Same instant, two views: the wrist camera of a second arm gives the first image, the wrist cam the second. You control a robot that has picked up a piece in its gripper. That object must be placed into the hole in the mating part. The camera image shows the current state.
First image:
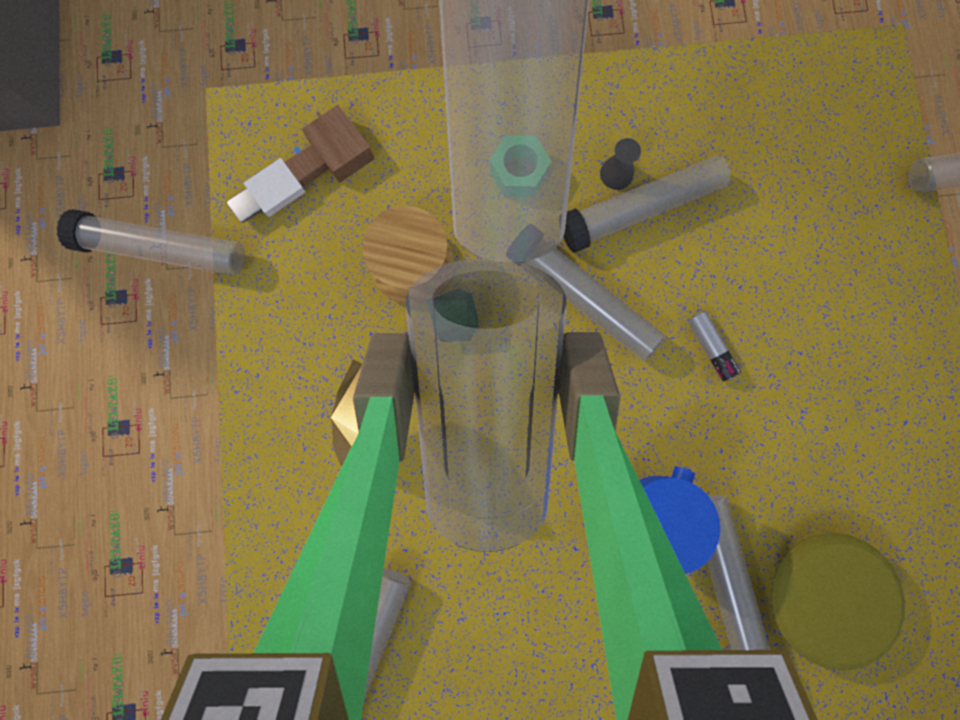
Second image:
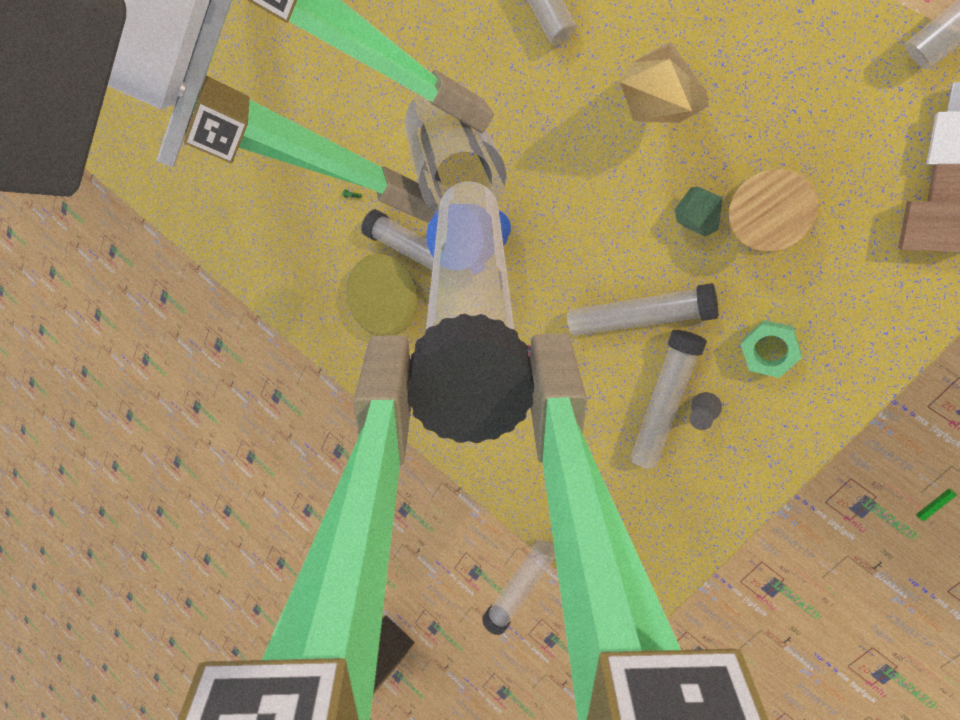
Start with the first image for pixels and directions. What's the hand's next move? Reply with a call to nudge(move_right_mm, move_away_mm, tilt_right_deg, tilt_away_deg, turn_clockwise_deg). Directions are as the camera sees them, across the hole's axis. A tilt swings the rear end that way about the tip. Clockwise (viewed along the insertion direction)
nudge(-4.9, -2.9, 0, 11, 0)
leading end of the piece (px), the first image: [508, 230]
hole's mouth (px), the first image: [486, 297]
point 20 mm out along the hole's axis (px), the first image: [485, 214]
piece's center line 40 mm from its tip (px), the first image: [513, 29]
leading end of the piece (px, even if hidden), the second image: [468, 210]
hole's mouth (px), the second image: [463, 180]
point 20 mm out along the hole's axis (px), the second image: [471, 201]
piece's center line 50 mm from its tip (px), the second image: [469, 262]
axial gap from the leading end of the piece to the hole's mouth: 15.1 mm
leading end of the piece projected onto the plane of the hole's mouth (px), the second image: [462, 194]
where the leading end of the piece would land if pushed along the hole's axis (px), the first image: [507, 290]
